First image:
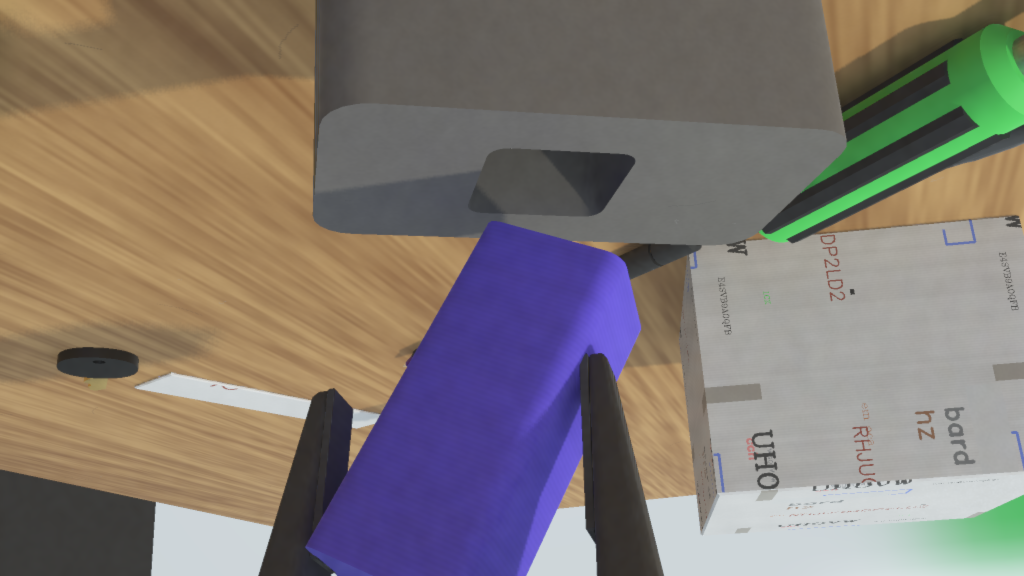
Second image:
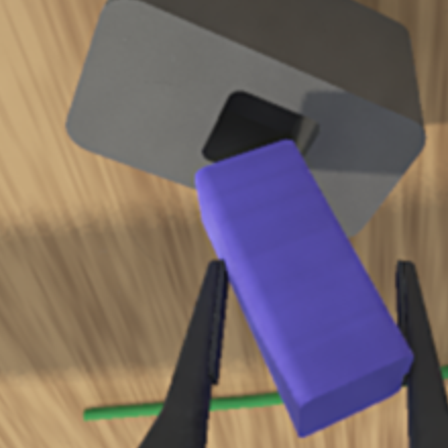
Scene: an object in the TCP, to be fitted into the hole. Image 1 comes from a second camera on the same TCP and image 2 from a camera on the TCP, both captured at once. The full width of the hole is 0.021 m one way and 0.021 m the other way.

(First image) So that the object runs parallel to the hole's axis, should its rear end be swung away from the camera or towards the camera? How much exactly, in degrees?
away, 9 deg
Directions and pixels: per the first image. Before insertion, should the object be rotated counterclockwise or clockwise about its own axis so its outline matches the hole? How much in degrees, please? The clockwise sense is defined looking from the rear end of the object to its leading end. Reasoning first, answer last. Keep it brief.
Across its leading end, its midline runs from (500, 259) to (634, 298)
Matched to the hole, that would run from (500, 242) to (630, 313)
So it's rolled about 27° counterclockwise
So: clockwise, 27 deg
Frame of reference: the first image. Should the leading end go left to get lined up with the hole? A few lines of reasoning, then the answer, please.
Leading end at (565, 278), hole at (548, 184)
Gap along the axis ≈ 14.6 mm
Pushed straight in, it lands at (558, 183)
Its miss has a component of 10.0 px right
Scale that way ≈ 6.94 px/mm
Offset = 10.0 / 6.94 = 1.4 mm
So: yes
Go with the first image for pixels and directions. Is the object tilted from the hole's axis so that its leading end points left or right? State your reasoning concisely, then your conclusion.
Leading end at (565, 278)
30 mm back along its center line: (469, 466)
If it were straight, that would be at (581, 494)
The difference has a component of 109.2 px left
At about 7.76 px/mm, that's 109.2 / 7.76 = 14.1 mm
Its rear end leans asin(14.1 / 30) = 28° that way, so its leading end points right
So: right
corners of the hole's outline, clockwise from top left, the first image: (490, 147), (641, 154), (598, 217), (464, 212)
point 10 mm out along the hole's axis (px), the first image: (553, 249)
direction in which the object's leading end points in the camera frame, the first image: [0.43, -0.80, 0.41]
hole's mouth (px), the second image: (260, 141)
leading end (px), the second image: (247, 184)
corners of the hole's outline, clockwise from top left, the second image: (233, 86), (324, 124), (284, 189), (198, 157)
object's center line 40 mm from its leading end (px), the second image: (332, 354)
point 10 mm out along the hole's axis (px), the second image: (256, 170)
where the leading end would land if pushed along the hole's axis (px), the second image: (253, 140)
